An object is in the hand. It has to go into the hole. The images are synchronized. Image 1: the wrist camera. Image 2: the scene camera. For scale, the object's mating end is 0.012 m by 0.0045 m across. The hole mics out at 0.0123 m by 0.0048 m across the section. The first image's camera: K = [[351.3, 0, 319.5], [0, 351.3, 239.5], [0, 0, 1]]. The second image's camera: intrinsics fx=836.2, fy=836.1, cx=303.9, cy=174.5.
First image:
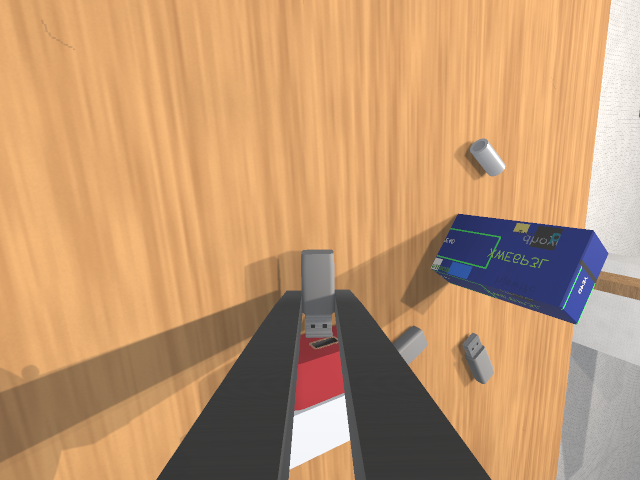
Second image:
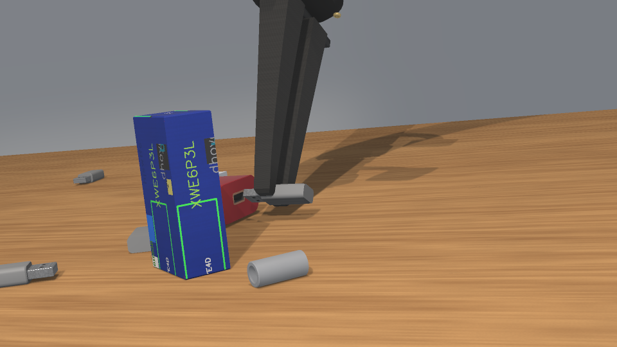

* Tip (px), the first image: (319, 335)
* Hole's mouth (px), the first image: (324, 342)
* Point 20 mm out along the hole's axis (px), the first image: (324, 301)
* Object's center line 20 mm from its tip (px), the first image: (318, 294)
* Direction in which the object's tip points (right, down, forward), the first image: [0.02, 0.98, 0.20]
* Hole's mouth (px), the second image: (238, 197)
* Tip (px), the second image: (247, 195)
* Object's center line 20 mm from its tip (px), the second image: (278, 194)
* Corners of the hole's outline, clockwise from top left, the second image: (233, 195), (243, 191), (244, 199), (234, 203)
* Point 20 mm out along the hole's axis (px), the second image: (269, 196)
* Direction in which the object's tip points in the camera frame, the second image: [-0.91, 0.04, 0.41]
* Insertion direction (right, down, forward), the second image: [-0.91, 0.04, 0.41]
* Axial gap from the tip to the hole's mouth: 4.4 mm
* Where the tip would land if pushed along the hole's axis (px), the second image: (241, 196)
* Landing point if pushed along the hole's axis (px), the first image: (319, 344)
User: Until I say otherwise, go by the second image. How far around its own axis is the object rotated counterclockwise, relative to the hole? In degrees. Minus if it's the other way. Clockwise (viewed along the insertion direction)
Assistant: -29.9
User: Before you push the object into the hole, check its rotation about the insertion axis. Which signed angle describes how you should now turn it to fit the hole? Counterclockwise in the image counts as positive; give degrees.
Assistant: +29.9°
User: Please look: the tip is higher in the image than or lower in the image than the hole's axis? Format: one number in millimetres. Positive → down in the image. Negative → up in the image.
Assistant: -0.7
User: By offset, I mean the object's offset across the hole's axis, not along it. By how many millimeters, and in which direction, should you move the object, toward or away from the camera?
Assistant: 3.0 mm toward the camera
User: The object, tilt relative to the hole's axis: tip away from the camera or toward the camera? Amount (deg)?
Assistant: 0.0°
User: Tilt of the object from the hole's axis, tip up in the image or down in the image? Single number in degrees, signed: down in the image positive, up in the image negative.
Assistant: 0.0
